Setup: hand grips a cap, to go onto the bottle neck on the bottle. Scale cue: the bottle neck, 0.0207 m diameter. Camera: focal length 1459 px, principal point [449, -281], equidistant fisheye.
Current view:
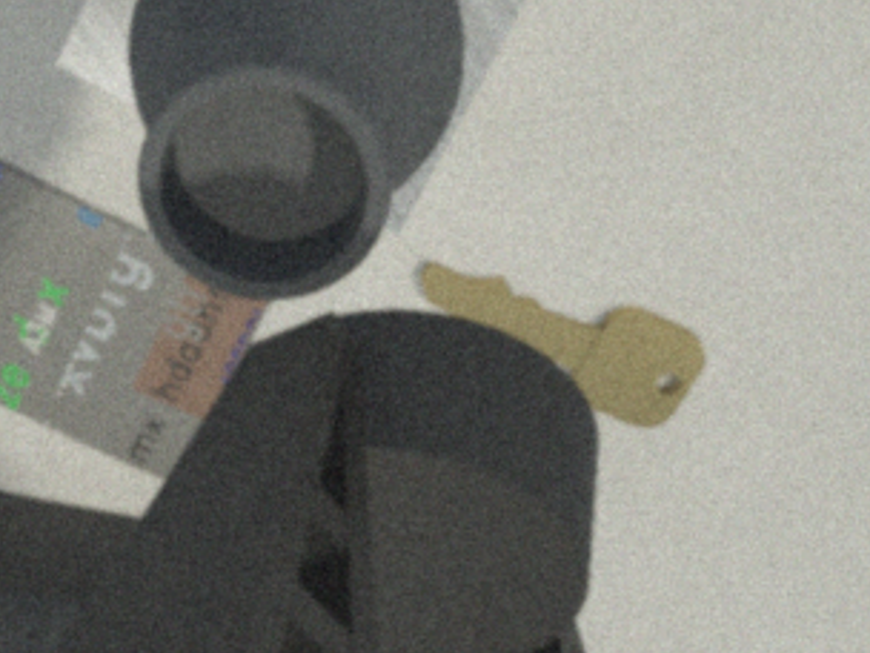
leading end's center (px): [420, 431]
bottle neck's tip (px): [263, 187]
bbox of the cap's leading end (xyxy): [245, 306, 598, 536]
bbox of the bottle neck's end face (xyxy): [141, 70, 386, 298]
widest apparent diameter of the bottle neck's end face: 247 px
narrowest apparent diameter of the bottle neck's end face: 226 px
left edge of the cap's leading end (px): [245, 400]
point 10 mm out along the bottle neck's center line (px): [252, 232]
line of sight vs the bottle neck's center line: 20°
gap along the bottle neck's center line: 1.26 cm
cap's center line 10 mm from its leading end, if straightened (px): [423, 498]
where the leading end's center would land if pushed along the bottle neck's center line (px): [416, 359]
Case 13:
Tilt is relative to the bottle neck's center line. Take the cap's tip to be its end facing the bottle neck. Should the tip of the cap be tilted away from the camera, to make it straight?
Yes
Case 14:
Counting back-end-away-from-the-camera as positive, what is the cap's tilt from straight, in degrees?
21 degrees
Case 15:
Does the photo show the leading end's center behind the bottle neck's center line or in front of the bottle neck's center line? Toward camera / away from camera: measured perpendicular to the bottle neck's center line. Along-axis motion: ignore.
behind
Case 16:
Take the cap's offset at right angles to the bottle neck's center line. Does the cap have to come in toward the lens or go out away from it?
in
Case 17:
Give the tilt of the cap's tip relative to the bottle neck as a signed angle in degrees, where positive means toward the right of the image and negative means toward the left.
+8°
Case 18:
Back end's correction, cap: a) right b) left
a
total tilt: 22°
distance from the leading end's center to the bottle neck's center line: 1.97 cm
